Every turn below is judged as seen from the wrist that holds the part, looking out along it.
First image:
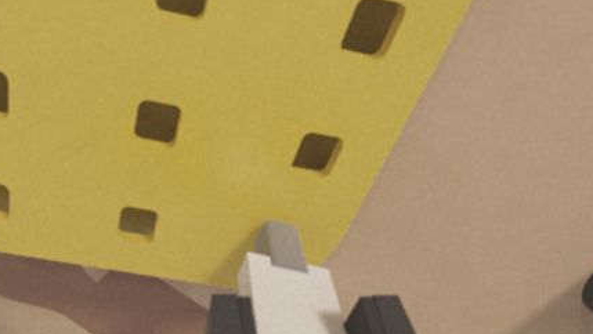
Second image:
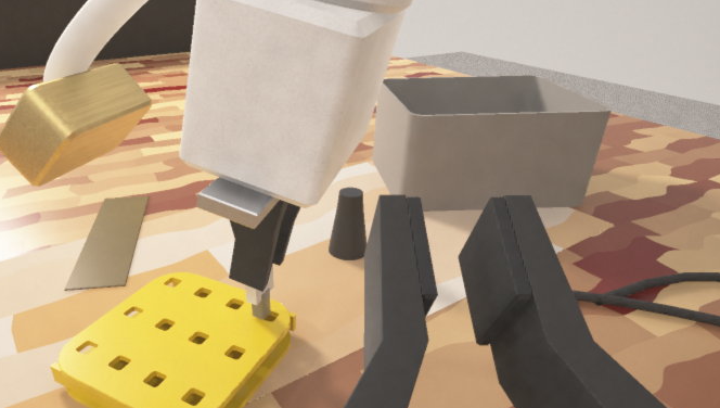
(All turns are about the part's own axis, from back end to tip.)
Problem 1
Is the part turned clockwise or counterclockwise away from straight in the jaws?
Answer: Clockwise

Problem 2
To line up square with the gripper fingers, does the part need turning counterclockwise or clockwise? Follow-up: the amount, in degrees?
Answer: 11 deg counterclockwise

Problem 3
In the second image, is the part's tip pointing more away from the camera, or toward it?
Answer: Away
